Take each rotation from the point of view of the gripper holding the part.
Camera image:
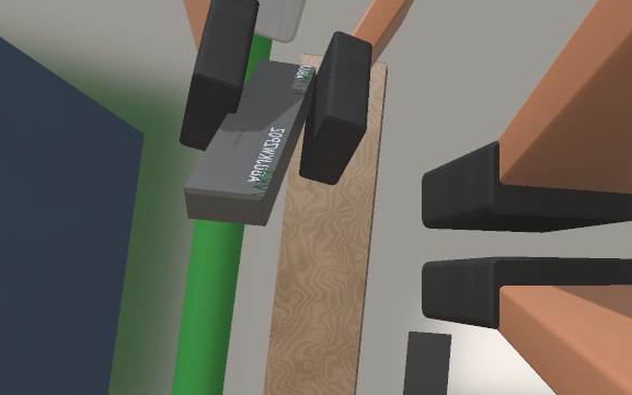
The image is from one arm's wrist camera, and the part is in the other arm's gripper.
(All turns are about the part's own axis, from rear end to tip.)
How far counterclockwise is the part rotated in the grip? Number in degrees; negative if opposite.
-16
